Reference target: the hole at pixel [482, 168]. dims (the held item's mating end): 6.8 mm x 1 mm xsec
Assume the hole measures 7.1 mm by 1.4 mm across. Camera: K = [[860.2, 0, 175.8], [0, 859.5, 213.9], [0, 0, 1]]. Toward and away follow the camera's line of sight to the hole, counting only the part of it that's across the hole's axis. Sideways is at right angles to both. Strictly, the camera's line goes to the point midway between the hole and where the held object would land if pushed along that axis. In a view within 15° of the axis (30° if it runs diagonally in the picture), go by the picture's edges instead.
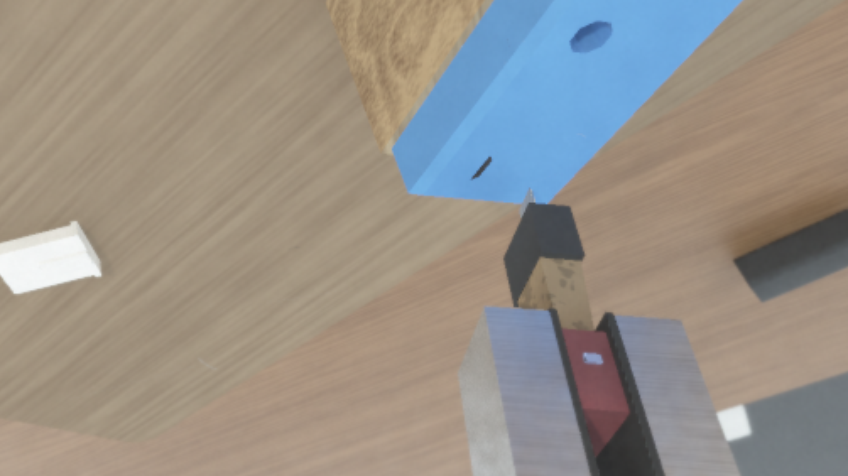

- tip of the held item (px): [526, 199]
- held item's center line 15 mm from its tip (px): [541, 255]
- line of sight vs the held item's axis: 47 degrees
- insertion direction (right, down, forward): [-0.13, -0.79, 0.60]
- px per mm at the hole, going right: 5.4
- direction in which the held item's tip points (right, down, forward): [0.10, -0.72, 0.69]
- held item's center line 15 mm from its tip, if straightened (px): [556, 260]
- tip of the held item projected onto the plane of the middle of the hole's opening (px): [520, 186]
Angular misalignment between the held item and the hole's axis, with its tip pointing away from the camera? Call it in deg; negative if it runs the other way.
13
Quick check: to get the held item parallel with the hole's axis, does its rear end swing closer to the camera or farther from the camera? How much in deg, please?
13 degrees farther
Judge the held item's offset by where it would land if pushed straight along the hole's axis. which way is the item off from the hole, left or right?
right
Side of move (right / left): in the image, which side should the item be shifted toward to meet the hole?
Left
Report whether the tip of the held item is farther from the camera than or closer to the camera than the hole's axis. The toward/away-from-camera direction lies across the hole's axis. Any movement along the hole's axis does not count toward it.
farther
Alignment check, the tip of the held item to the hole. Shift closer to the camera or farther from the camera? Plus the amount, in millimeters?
11 mm closer
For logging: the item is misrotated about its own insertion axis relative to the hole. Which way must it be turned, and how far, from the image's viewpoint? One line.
clockwise 15 degrees
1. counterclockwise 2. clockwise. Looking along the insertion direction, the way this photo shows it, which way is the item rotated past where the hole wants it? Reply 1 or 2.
1
